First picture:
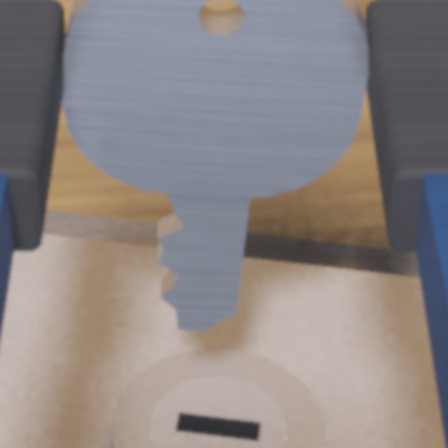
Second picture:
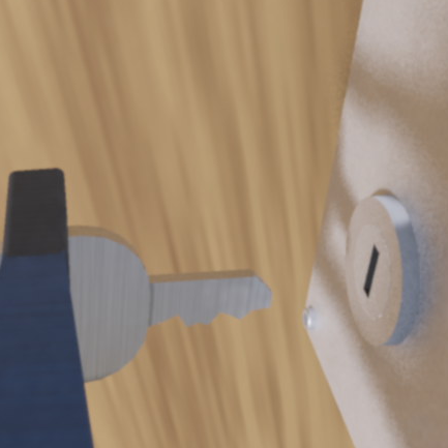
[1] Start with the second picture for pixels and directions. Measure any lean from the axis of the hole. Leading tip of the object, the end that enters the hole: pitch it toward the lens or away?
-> Toward the lens
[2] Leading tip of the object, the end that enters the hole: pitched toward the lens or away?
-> Away
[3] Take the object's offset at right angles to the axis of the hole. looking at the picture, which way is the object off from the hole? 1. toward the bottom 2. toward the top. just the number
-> 1
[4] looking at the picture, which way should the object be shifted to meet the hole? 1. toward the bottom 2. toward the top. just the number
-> 2
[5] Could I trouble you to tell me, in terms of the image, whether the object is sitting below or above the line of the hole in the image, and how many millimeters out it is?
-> Below, 3 mm
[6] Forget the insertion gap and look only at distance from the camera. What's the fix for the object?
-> Move it toward the camera.
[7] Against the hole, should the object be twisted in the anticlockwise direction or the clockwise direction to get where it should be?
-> clockwise
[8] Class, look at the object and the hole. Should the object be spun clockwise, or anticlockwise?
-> clockwise
